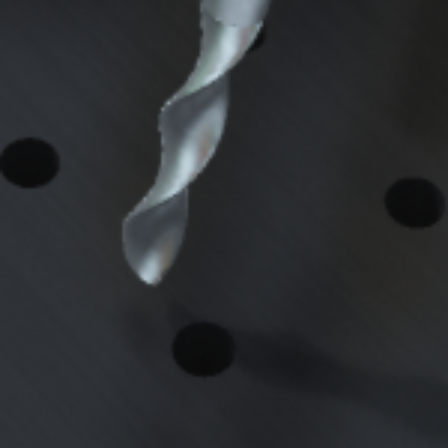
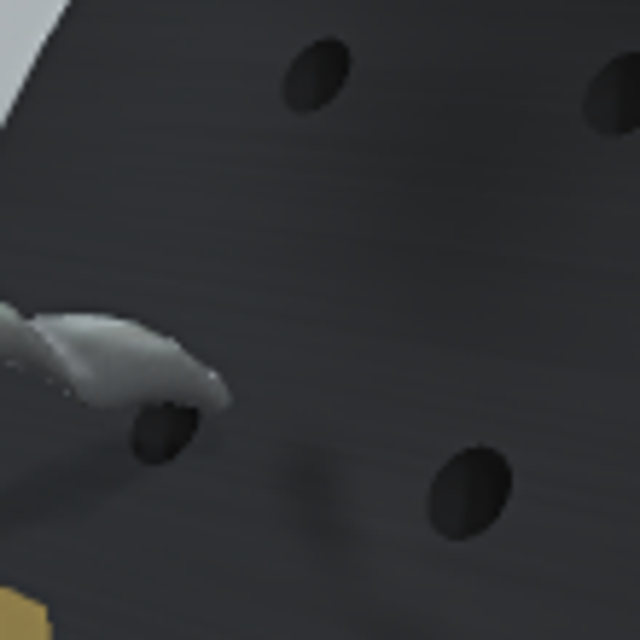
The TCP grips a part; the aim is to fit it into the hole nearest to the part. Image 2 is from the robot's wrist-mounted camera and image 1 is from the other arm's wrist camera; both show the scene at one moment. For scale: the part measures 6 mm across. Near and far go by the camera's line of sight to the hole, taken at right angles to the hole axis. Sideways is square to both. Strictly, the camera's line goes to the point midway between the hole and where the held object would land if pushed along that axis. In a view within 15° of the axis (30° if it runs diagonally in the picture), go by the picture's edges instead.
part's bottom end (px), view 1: (141, 262)
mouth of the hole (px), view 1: (203, 349)
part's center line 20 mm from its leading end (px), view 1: (193, 116)
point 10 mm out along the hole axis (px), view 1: (208, 295)
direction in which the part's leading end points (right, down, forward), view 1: [-0.25, 0.71, 0.66]
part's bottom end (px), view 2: (199, 387)
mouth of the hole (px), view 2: (165, 424)
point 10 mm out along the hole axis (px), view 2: (73, 361)
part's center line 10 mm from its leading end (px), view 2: (90, 362)
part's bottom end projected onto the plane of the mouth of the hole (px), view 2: (256, 428)
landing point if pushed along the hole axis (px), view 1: (140, 296)

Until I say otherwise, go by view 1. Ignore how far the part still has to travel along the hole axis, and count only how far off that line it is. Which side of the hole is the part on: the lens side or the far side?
the far side

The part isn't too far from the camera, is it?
Yes, it is.

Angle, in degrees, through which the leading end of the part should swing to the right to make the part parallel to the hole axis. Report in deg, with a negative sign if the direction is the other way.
+12

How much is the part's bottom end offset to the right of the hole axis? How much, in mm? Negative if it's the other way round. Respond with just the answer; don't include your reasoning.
-6.5

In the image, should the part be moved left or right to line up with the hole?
Right

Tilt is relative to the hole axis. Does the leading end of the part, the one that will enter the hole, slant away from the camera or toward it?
toward

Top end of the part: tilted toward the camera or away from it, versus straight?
Away
